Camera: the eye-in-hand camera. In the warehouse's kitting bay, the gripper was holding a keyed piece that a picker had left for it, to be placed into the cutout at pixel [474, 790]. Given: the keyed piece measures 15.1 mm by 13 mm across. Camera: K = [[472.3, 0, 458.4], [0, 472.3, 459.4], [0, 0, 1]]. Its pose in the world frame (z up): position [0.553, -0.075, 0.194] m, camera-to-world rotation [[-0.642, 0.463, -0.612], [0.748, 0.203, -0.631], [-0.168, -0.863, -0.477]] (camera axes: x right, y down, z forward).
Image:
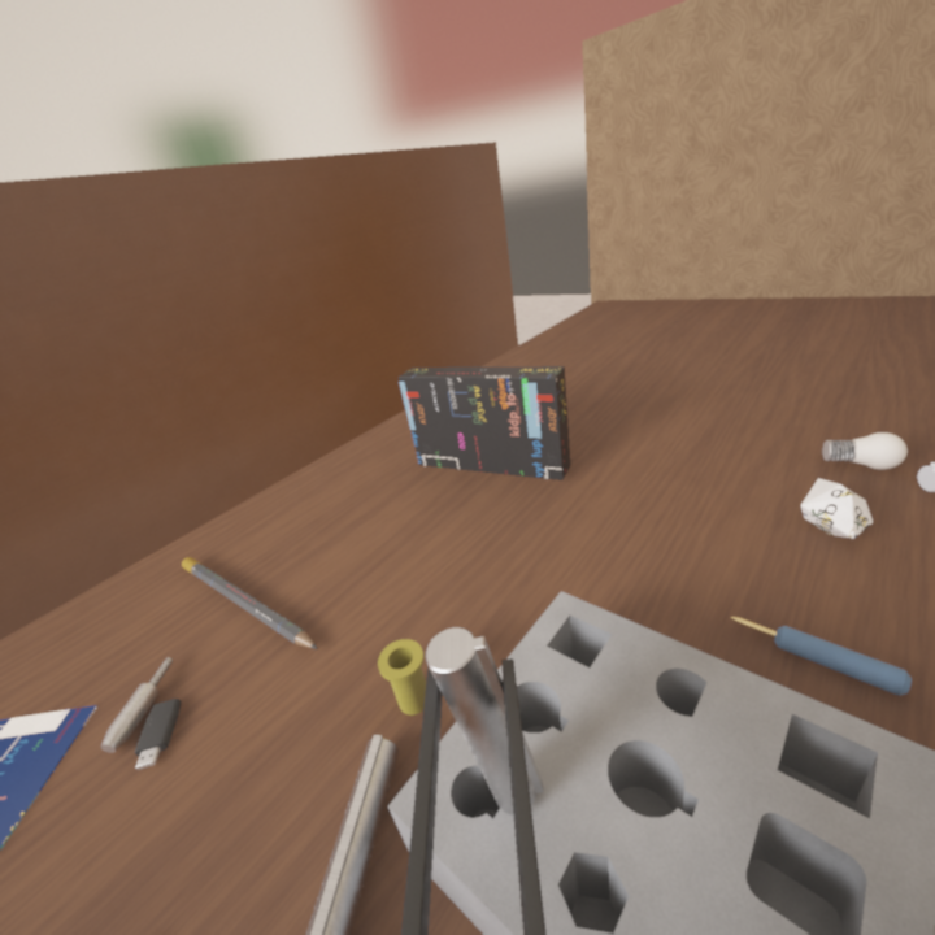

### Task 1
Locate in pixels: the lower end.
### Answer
(515, 791)
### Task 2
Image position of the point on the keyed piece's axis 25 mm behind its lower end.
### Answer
(494, 744)
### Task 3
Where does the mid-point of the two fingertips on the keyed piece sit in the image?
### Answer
(471, 673)
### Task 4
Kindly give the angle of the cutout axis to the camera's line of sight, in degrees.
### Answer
27
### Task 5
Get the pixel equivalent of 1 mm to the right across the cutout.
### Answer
3.2
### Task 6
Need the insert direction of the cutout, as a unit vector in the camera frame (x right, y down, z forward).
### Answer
[0.17, 0.86, 0.48]
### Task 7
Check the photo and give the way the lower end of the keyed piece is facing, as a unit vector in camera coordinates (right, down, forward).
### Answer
[0.30, 0.84, 0.45]
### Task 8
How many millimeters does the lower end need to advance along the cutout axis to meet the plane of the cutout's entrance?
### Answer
1 mm
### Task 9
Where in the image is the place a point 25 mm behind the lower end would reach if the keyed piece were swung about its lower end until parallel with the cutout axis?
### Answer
(506, 744)
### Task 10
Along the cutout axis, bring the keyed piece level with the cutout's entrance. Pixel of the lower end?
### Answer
(516, 793)
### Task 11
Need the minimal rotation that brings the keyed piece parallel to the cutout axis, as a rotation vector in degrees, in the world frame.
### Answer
[-6, -4, 0]
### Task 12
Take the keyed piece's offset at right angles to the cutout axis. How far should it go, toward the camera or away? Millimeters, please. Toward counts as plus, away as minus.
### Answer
-4 mm
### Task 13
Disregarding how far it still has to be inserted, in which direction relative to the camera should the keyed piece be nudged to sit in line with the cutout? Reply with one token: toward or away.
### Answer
away
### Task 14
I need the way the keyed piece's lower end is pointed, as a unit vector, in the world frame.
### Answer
[-0.07, 0.11, -0.99]
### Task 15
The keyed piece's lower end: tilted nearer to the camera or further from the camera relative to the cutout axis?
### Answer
nearer
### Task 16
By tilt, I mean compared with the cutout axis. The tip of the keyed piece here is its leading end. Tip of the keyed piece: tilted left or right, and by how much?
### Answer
Right by 7°
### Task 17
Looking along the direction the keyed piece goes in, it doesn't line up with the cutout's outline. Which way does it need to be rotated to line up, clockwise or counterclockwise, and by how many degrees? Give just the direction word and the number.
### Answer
clockwise 40
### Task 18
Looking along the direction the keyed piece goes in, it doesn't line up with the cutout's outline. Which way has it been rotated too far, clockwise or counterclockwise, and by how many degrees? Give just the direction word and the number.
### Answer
counterclockwise 40
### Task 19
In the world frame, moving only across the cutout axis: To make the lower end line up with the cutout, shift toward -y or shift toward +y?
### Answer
-y
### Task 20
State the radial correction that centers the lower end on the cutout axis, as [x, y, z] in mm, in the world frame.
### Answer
[7.1, -11.1, 0.0]
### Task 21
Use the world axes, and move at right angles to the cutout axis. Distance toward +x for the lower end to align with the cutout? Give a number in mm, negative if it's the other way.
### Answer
7
